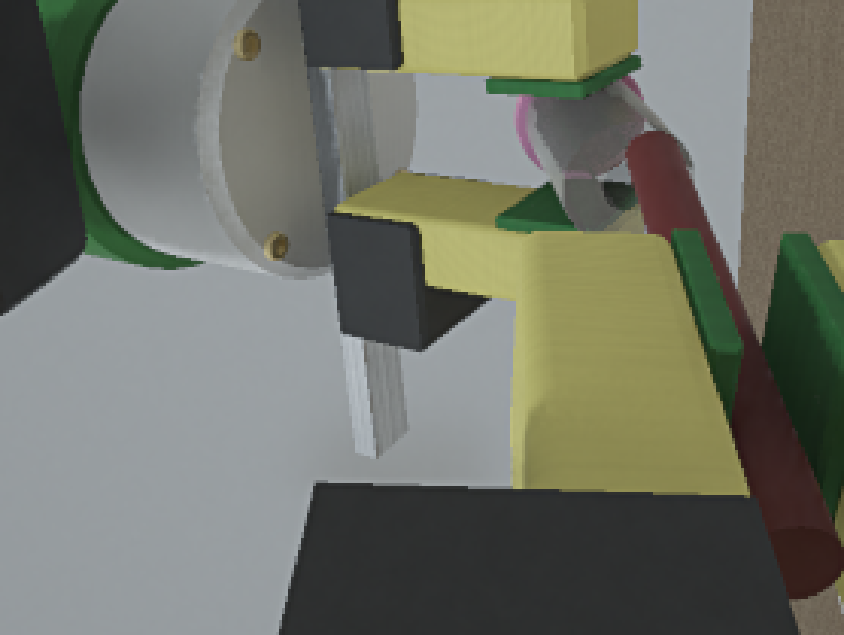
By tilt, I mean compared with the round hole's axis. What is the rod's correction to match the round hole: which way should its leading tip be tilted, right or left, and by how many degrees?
Left, 8 degrees
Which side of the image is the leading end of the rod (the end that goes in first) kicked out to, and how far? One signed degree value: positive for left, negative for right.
-8°
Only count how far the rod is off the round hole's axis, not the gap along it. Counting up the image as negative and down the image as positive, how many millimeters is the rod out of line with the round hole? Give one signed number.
-7.4 mm
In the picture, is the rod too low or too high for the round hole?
It's too high in the picture.
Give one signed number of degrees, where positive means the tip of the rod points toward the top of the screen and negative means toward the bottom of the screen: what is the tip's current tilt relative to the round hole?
5
